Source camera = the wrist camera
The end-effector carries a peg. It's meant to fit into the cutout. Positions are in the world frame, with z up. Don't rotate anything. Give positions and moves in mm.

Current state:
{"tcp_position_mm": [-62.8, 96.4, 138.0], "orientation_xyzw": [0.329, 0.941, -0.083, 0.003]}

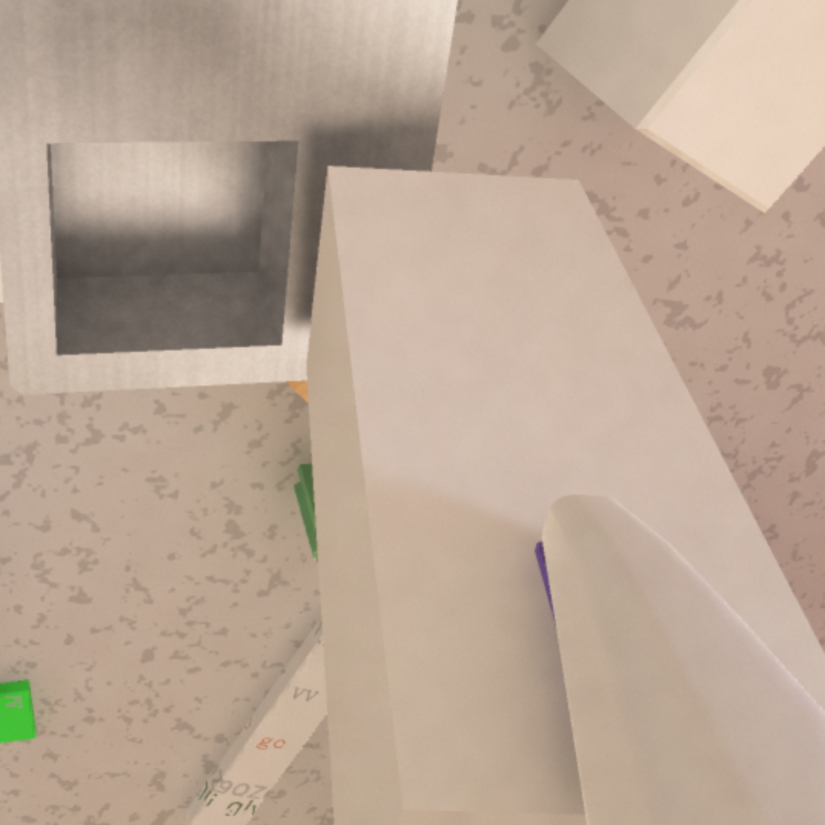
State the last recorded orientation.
[0.329, 0.941, -0.083, 0.003]

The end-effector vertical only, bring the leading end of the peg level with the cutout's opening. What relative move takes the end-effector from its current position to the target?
[0.0, 0.0, -9.5]

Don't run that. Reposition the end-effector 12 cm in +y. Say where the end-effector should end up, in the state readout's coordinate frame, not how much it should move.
[-62.8, 216.4, 138.0]
